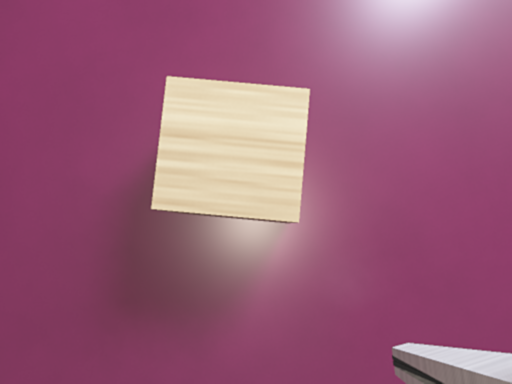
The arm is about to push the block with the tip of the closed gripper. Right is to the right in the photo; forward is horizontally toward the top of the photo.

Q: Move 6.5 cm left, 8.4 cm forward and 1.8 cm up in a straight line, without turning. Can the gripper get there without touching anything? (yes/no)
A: yes
